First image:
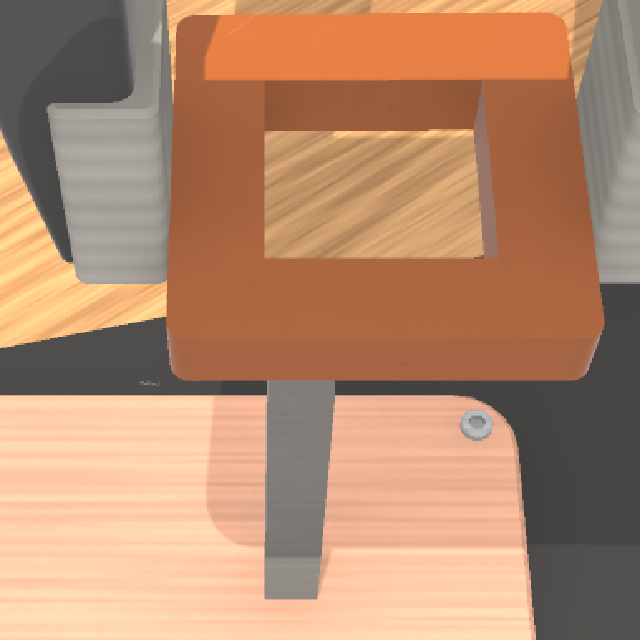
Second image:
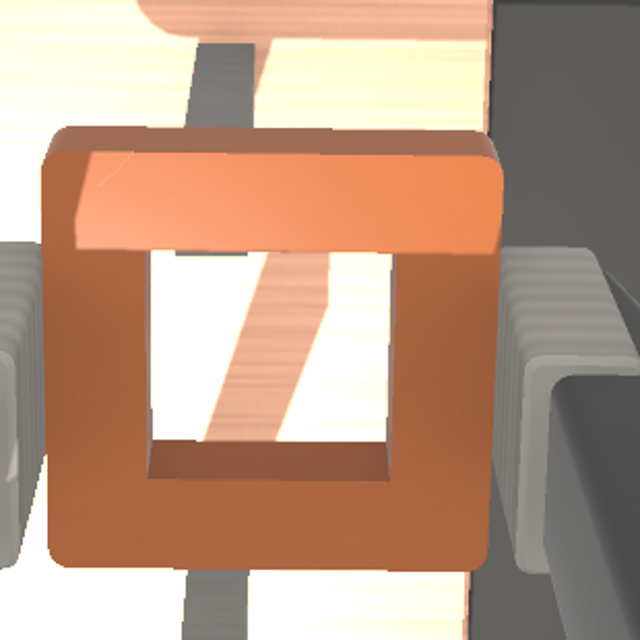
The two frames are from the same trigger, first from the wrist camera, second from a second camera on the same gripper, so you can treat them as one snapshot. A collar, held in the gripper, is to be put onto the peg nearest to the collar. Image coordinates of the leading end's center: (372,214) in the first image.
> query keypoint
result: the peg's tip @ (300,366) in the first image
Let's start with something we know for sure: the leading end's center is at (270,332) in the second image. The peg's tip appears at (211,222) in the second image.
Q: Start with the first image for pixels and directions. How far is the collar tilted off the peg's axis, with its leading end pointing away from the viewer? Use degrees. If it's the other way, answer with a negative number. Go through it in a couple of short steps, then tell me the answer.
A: Leading end at (372,214)
10 mm back along its center line: (380,137)
If it were straight, that would be at (380,136)
The difference has a component of 0.3 px toward the viewer
At about 9.65 px/mm, that's 0.3 / 9.65 = 0.0 mm
Its tail end leans asin(0.0 / 10) = 0° that way
Answer: 0
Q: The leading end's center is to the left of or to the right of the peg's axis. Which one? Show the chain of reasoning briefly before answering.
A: Leading end at (372,214), peg at (300,366)
Gap along the axis ≈ 24.4 mm
Pushed straight on, it lands at (355,366)
Its miss has a component of 54.9 px to the right
Scale that way ≈ 10.04 px/mm
Offset = 54.9 / 10.04 = 5.5 mm
Answer: right
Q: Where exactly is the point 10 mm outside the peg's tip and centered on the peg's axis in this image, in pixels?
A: (303,309)
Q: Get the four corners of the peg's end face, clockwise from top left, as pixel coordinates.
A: (267,338), (333,338), (335,395), (267,395)
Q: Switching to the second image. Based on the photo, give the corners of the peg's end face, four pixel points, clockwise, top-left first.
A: (174,187), (248,187), (247,257), (174,256)
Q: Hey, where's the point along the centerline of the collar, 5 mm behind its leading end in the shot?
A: (270,359)
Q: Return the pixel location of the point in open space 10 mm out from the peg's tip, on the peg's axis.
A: (207,263)
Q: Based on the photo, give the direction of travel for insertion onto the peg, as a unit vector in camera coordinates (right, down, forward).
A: [0.00, -0.25, 0.97]
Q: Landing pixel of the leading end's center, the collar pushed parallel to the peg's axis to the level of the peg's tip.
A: (271,223)
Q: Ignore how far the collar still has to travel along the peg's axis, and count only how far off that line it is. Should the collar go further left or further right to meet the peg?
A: left
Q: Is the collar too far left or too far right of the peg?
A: right
